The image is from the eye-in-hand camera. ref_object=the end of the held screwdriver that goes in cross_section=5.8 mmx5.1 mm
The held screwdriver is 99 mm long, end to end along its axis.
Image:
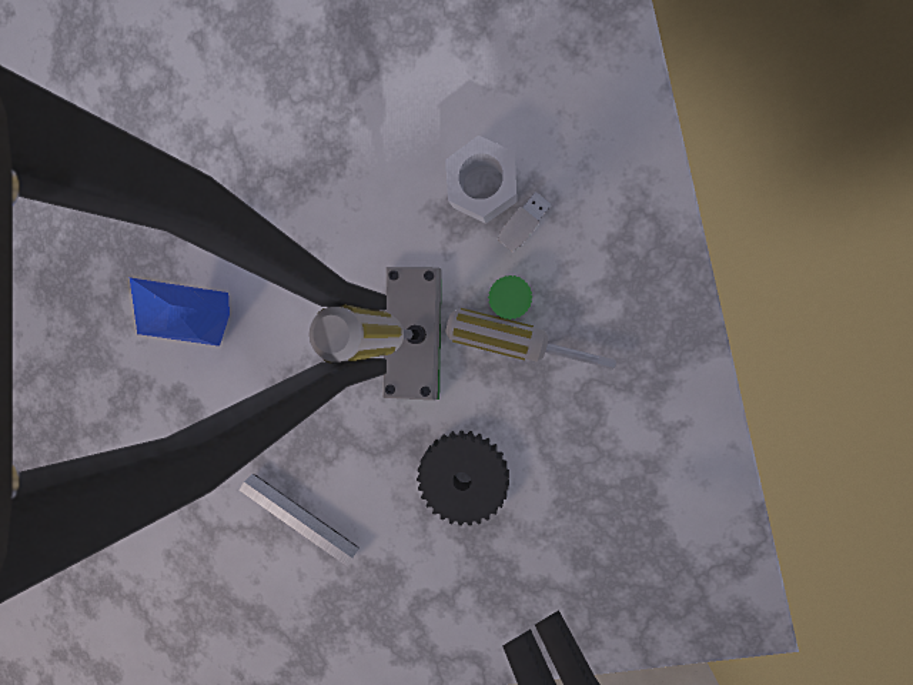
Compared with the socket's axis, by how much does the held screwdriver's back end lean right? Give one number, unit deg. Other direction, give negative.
0
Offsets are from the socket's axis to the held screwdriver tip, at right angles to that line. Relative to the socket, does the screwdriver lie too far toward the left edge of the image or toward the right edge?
It lies too far toward the left edge.
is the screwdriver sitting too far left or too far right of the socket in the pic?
too far left
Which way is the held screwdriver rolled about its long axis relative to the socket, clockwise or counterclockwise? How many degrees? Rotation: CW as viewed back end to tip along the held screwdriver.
Unclear from this view: somewhere between 11° clockwise and 24° counterclockwise. I'd look again from closer, or from another side.
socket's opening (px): [414, 334]
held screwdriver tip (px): [408, 334]
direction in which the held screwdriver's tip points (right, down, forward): [0.13, 0.00, 0.99]
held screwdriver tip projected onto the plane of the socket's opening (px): [411, 334]
